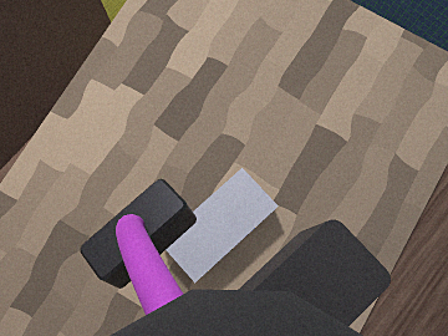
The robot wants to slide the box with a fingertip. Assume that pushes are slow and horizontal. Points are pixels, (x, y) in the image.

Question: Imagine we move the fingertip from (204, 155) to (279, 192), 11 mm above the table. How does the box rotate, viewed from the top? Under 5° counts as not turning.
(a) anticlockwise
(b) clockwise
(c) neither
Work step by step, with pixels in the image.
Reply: In the image, it goes mostly right.
The center of mass is at (219, 225).
The push's line passes above the center of mass.
Pushing right, above the center of mass, turns it clockwise.
Answer: b
